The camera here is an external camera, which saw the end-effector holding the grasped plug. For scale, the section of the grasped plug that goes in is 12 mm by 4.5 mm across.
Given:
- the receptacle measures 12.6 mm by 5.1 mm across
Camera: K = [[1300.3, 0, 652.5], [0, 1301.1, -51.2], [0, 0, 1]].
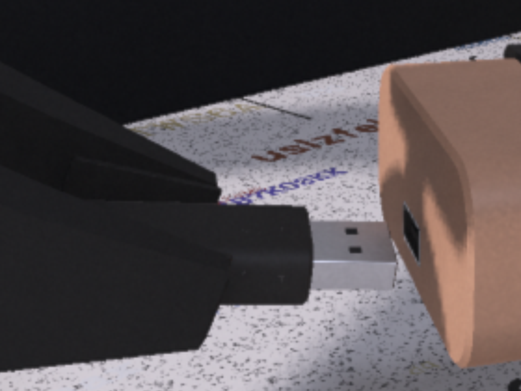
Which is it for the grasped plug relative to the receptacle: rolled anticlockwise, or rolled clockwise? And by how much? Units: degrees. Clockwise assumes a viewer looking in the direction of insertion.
clockwise, 9°

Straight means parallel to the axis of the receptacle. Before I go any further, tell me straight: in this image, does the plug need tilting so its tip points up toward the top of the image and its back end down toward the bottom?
Yes

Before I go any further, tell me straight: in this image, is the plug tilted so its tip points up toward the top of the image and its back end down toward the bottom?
No

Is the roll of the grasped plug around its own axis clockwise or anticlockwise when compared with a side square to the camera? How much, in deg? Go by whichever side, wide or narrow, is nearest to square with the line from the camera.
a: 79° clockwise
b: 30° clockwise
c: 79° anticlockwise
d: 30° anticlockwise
b

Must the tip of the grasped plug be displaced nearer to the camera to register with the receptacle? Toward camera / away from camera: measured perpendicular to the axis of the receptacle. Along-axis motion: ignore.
no

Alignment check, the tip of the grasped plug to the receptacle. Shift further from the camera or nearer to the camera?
further
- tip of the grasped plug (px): (390, 254)
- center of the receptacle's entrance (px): (411, 233)
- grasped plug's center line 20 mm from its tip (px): (249, 253)
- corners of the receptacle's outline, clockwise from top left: (404, 203), (420, 231), (419, 264), (403, 234)
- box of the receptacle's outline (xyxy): [403, 203, 420, 264]
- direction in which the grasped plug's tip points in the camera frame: [0.93, 0.10, 0.36]
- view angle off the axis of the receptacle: 80°
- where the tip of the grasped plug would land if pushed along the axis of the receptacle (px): (424, 251)
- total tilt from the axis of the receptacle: 7°
